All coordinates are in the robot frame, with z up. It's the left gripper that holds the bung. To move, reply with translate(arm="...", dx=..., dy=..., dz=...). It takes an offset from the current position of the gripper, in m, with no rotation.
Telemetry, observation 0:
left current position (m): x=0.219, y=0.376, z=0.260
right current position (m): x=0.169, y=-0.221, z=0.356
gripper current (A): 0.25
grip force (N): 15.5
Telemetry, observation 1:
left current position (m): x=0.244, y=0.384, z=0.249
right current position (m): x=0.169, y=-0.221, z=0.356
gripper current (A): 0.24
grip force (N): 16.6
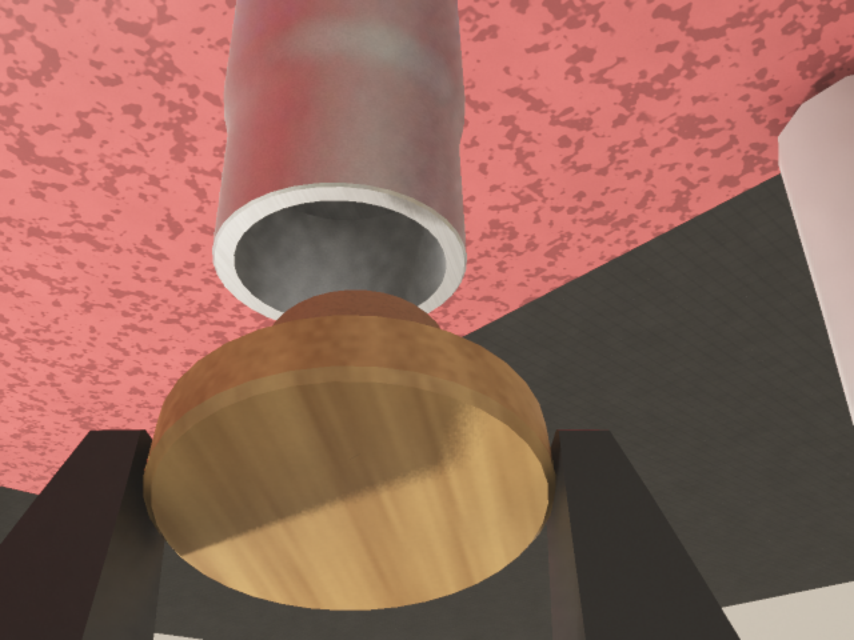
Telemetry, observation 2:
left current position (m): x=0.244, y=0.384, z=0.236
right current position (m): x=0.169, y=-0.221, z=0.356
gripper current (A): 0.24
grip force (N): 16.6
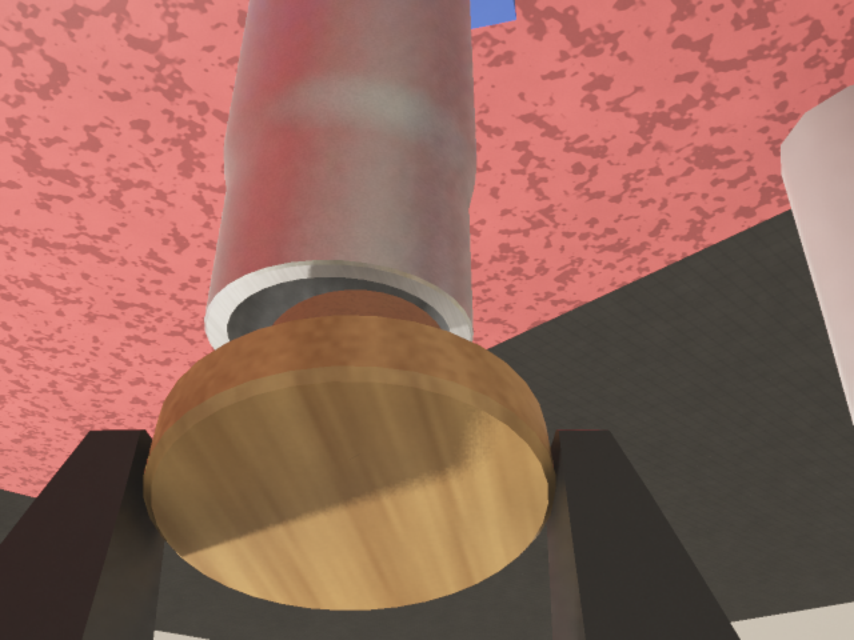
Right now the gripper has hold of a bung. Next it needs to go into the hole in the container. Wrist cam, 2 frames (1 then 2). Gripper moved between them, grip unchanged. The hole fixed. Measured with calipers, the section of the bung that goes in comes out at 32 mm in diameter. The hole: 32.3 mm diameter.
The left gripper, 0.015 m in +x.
translate(arm="left", dx=0.015, dy=0.000, dz=0.000)
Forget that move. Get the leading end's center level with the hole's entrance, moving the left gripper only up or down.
translate(arm="left", dx=0.000, dy=0.000, dz=-0.008)
